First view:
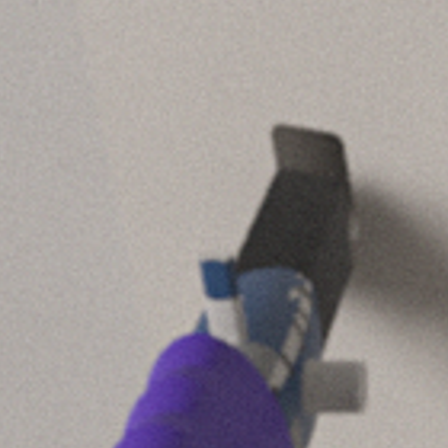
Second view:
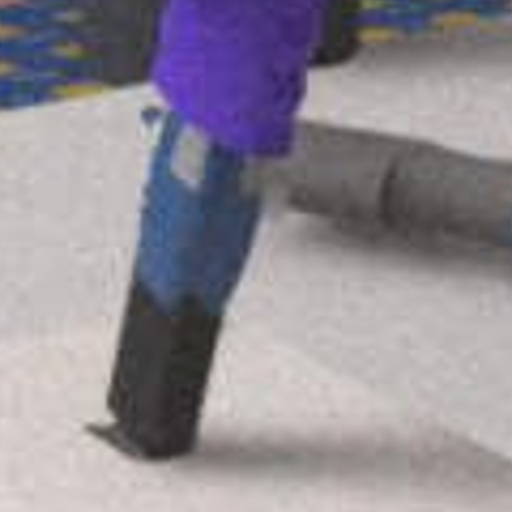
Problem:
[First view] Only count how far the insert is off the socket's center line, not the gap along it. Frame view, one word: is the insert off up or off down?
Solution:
down

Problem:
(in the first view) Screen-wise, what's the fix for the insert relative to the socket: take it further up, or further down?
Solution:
Take it further up on the screen.

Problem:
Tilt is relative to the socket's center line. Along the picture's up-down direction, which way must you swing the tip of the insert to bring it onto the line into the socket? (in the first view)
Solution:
Downward

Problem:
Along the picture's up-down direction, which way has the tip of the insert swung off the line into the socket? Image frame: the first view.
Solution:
Upward

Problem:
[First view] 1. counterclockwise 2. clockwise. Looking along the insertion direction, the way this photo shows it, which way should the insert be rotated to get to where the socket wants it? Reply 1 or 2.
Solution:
1

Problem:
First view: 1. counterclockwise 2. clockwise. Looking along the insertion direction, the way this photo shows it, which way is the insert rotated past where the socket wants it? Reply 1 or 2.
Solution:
2

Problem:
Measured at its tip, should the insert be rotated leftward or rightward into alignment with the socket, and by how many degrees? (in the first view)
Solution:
Rightward, 4°

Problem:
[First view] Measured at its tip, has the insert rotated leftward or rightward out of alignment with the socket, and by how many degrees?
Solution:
Leftward, 4°

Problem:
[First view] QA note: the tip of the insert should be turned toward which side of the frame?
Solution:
Right
